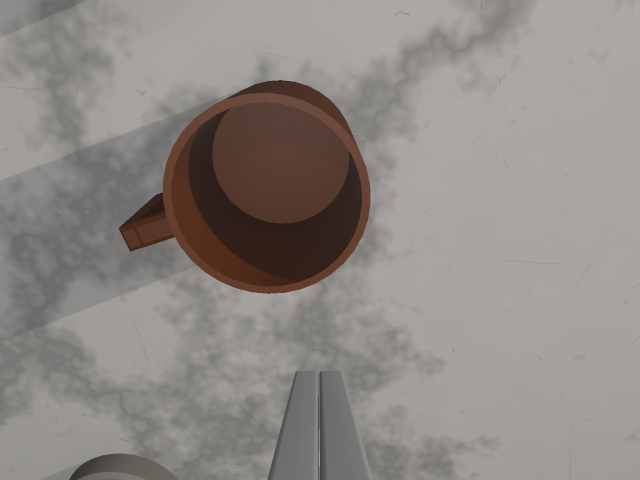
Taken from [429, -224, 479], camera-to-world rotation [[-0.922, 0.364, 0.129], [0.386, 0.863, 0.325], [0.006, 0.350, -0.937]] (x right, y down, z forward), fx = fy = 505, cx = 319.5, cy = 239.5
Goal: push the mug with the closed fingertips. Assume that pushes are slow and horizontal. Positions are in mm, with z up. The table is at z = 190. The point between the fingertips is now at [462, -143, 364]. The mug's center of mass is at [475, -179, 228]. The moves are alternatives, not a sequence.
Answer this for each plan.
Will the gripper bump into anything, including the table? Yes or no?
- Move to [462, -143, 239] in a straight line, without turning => Yes
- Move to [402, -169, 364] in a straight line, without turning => No
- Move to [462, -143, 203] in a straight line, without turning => Yes
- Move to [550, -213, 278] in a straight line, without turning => No
